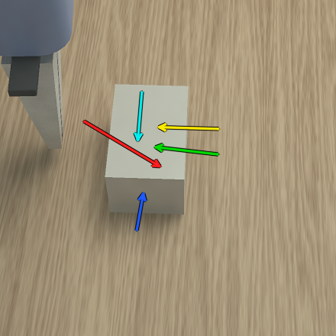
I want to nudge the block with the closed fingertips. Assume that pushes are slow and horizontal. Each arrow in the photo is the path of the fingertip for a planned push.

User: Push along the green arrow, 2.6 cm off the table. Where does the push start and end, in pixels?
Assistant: From (217, 154) to (155, 147)

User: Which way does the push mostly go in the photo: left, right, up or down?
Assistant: left

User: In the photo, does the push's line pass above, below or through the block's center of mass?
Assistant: Through it

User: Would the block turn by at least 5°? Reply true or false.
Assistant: false
